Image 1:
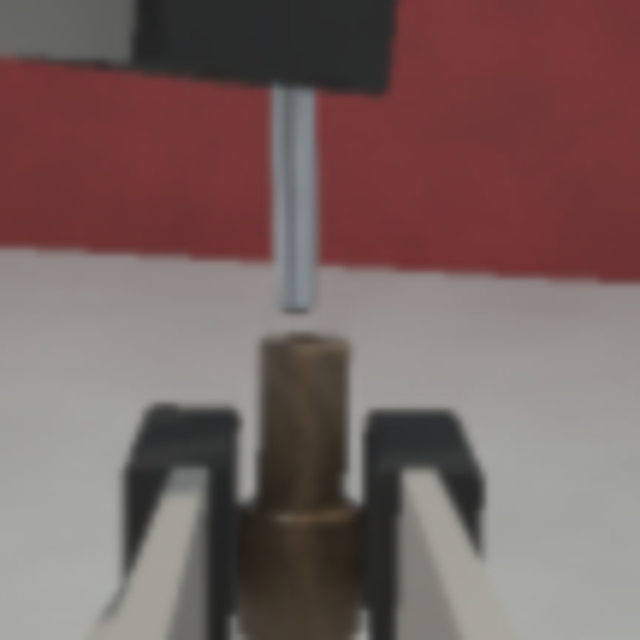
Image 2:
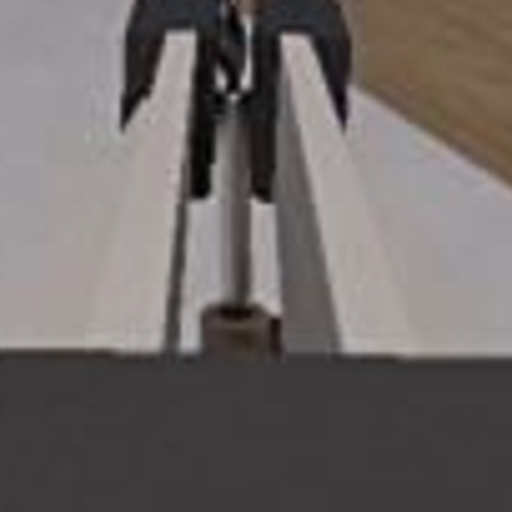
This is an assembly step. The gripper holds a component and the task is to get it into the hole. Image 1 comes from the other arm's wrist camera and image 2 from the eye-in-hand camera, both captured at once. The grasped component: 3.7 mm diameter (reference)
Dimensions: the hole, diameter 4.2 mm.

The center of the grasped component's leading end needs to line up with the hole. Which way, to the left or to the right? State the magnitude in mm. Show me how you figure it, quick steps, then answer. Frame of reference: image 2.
Leading end at (236, 297), hole at (235, 313)
Gap along the axis ≈ 2.6 mm
Pushed straight in, it lands at (235, 317)
Its miss has a component of 0.4 px to the right
Scale that way ≈ 8.78 px/mm
Offset = 0.4 / 8.78 = 0.0 mm
So: 0.0 mm

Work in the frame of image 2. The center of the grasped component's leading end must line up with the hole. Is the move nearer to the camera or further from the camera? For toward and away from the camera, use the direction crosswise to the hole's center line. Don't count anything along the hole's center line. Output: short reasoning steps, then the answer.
Image 2: leading end at (236, 297), hole at (235, 313)
Image 1: leading end at (296, 311), hole at (305, 339)
Let g be the gap along the axis, d the offset away from image 2's camera, and s the offset to the right in image 2
s ≈ 0.0 mm
In image 2 it looks 1.8 mm out along the axis: 0.89 g + 0.46 d = 1.8
In image 1 it looks -0.8 mm across the axis (right is positive): 0.77 d + 0.64 s = -0.8
Solving: g = 2.6 mm, d = -1.0 mm
So: Further

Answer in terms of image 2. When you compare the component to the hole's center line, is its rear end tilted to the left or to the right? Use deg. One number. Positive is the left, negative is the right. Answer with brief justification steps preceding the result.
Leading end at (236, 297)
30 mm back along its center line: (231, 48)
If it were straight, that would be at (247, 48)
The difference has a component of 15.8 px to the left
At about 9.23 px/mm, that's 15.8 / 9.23 = 1.7 mm
Its rear end leans asin(1.7 / 30) = 3° that way, so its leading end points to the right
So: 3

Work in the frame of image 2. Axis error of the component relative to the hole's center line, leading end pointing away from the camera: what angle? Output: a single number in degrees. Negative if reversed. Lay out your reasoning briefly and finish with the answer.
If it were straight, the component would be seen about 63° from end-on
It's seen about 63° from end-on
Its rear end leans 63 - 63 = 0°
So: 0
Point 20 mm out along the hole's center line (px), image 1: (310, 114)
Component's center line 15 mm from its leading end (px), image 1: (294, 141)
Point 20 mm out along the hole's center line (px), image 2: (242, 152)
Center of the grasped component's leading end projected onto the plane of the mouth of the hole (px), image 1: (296, 340)

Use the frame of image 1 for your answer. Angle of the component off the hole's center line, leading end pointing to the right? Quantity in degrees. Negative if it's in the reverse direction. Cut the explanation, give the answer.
2
